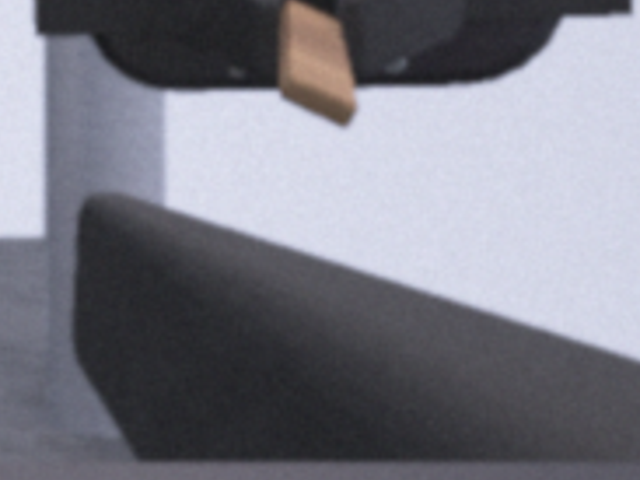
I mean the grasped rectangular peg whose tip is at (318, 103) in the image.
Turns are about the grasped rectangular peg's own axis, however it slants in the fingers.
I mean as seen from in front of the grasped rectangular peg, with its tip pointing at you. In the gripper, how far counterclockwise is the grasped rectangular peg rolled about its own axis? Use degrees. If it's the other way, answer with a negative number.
-29
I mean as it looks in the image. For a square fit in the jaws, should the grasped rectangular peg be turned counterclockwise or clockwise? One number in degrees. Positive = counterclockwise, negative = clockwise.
29
